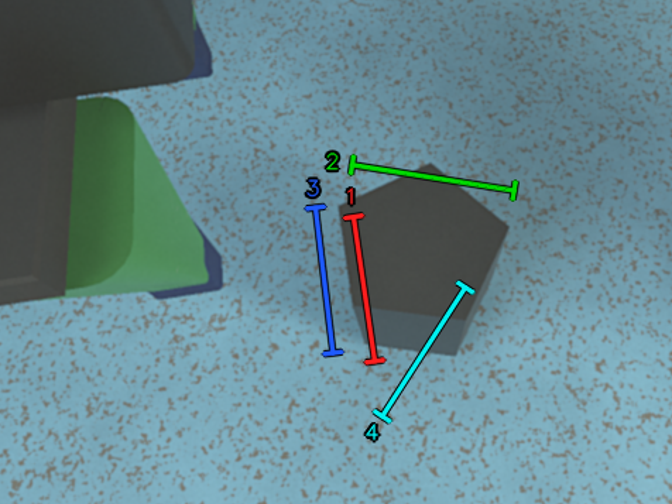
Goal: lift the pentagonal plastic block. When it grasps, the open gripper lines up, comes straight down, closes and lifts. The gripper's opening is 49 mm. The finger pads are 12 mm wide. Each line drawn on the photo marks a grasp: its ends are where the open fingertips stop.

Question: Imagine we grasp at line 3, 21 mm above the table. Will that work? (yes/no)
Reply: no
